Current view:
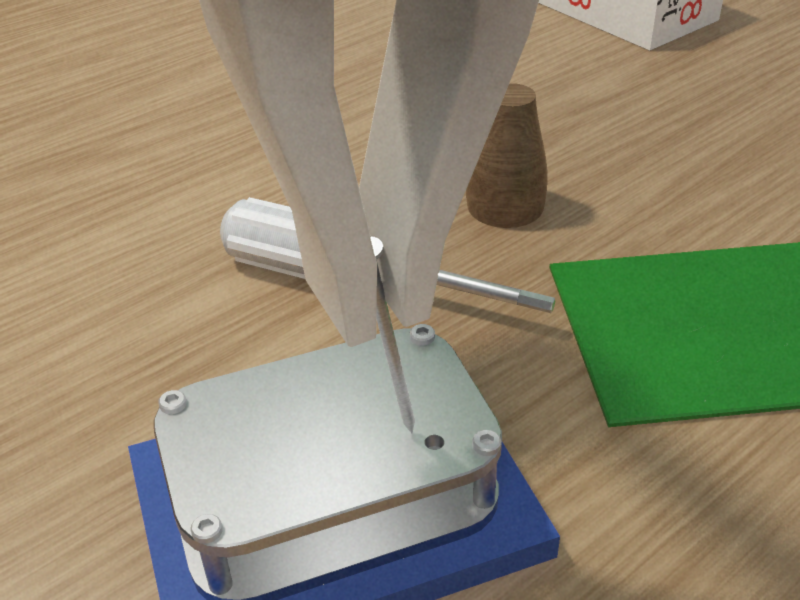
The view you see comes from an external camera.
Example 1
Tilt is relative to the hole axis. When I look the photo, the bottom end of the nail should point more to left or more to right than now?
left
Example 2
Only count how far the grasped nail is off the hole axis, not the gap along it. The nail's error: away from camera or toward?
Away from the camera.
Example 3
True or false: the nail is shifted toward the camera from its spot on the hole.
False
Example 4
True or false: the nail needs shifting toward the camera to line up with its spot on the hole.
True
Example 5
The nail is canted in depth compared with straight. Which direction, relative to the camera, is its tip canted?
Away from the camera
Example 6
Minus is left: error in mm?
-4.9 mm
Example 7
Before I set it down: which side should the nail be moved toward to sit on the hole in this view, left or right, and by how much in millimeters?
Right, 4.9 millimeters
